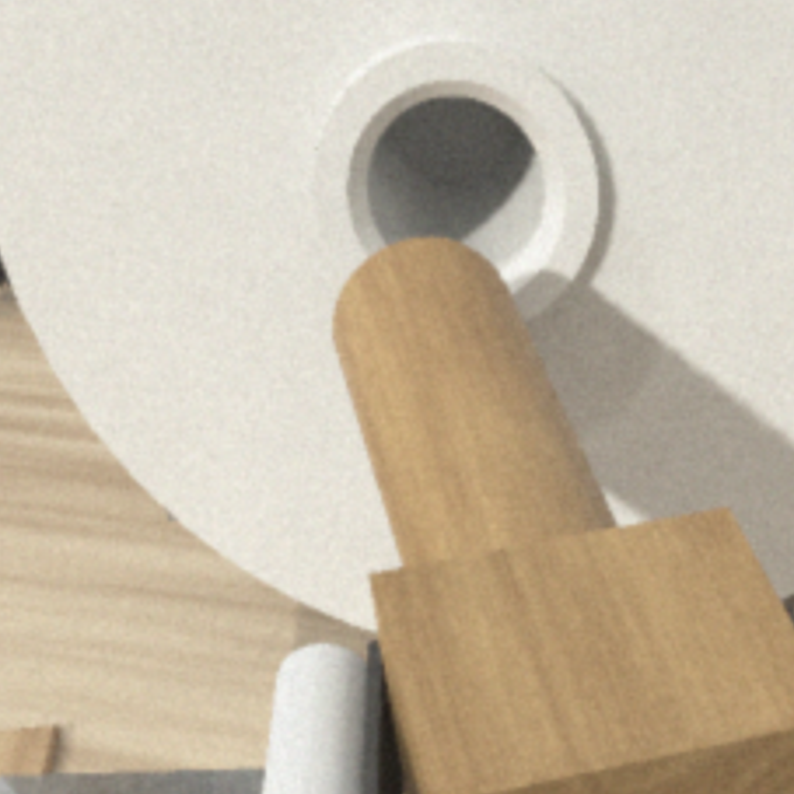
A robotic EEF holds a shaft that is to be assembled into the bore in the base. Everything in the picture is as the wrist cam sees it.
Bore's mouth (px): [457, 198]
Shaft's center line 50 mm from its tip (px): [586, 749]
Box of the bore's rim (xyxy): [365, 101, 546, 288]
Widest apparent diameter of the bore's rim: 189 px
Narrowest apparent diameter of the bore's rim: 179 px
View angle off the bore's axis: 17 degrees
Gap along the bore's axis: 11.0 mm
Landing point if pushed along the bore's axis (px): [423, 276]
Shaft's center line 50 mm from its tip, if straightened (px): [427, 667]
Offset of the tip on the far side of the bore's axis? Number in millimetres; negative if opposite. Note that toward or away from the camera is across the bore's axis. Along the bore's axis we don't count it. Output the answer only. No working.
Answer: 6.6
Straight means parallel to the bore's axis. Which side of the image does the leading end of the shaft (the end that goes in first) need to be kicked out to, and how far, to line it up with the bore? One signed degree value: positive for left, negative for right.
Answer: -11°
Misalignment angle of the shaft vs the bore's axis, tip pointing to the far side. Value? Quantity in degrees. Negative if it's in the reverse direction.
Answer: -8
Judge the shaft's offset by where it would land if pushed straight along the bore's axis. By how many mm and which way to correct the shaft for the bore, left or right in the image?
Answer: 3.1 mm right
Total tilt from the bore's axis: 14 degrees
